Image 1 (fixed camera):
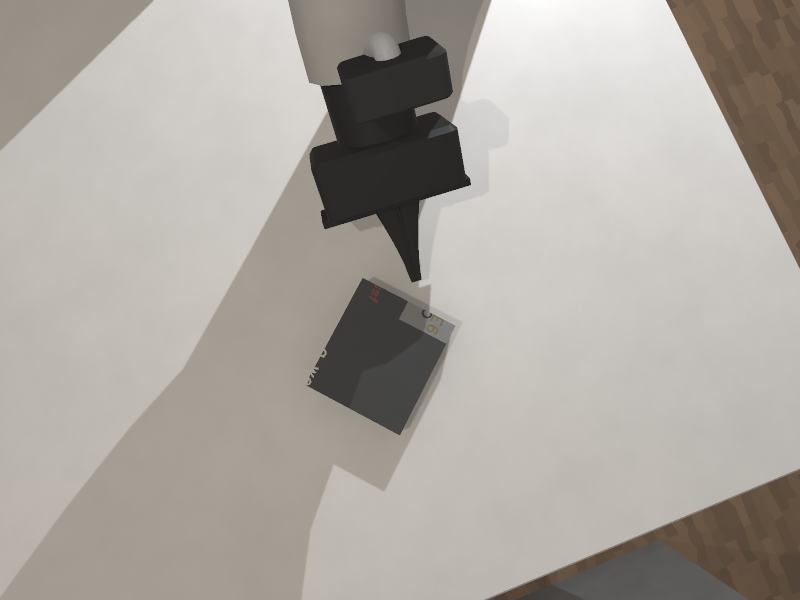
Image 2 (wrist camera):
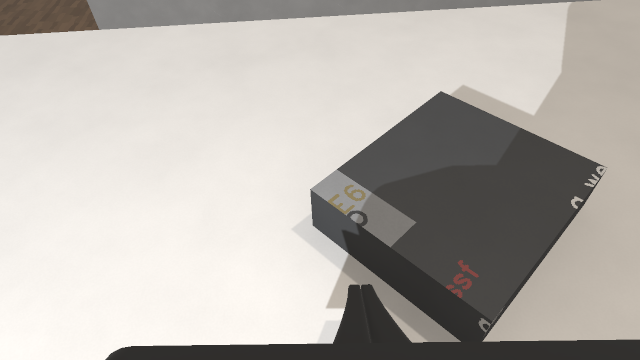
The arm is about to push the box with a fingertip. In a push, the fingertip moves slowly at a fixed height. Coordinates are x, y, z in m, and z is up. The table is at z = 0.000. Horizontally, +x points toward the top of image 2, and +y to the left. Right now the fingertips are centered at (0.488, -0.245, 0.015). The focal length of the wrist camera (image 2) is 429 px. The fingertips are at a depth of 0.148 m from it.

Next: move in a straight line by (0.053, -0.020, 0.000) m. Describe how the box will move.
It slides, and turns clockwise by about 20° (seen from above).

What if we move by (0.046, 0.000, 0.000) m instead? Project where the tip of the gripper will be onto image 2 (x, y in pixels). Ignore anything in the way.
(353, 206)

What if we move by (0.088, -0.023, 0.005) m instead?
(398, 130)
